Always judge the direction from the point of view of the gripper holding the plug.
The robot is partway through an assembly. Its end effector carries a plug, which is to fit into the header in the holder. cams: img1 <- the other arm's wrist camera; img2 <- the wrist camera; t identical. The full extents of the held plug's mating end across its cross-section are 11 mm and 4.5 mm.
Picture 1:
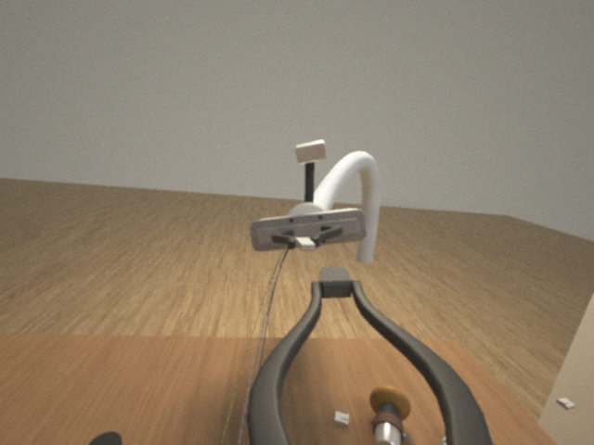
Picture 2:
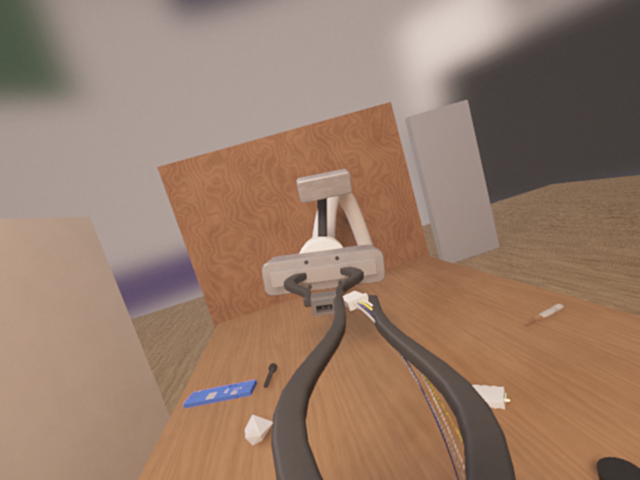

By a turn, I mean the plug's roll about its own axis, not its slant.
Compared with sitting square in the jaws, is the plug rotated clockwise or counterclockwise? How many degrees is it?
16° counterclockwise
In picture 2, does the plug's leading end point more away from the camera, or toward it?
away
